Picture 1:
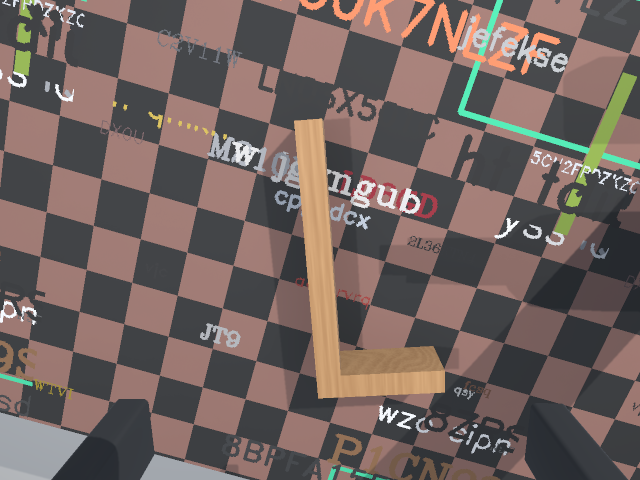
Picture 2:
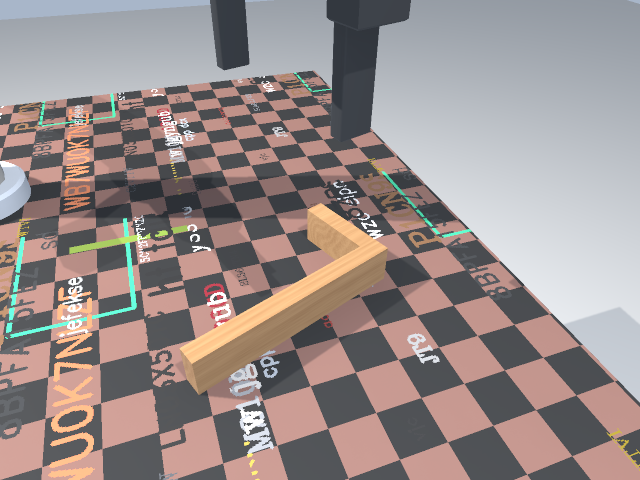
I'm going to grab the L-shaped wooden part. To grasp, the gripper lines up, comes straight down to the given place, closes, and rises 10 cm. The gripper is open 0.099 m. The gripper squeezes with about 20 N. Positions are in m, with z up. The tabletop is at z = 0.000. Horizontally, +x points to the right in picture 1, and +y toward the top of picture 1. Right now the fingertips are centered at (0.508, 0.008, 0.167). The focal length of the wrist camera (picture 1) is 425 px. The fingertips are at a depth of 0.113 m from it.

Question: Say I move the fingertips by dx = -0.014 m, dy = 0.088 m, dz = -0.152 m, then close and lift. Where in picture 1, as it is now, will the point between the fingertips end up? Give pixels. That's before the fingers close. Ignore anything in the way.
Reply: (312, 114)

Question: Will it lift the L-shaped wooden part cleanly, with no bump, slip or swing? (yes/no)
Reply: yes
